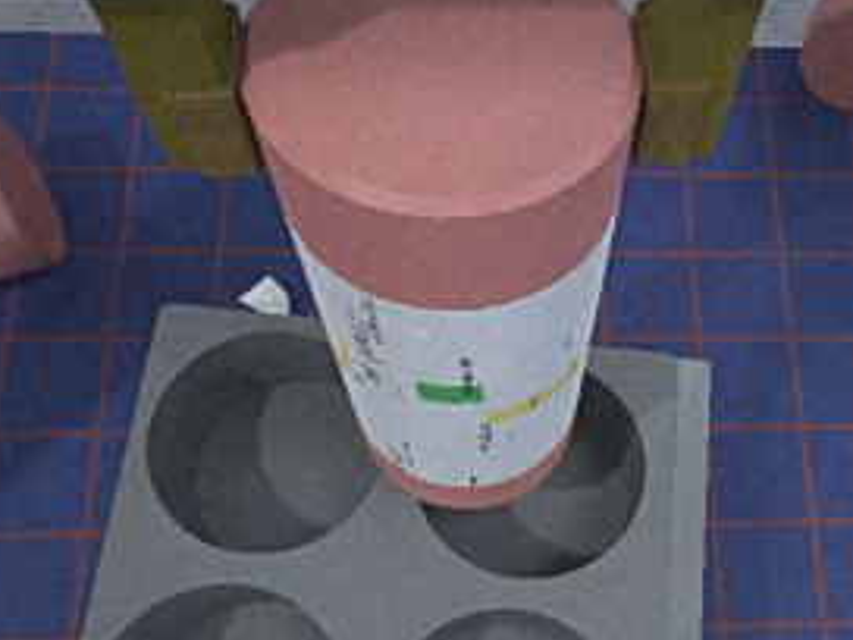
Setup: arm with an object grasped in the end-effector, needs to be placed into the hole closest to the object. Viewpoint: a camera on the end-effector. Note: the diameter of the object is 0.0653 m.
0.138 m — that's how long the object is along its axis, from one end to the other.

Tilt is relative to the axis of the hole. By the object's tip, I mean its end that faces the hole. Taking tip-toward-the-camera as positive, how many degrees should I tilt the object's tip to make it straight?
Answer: -4.9 degrees

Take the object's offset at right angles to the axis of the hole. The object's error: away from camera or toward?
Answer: Away from the camera.

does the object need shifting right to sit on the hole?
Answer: yes

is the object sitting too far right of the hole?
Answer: no
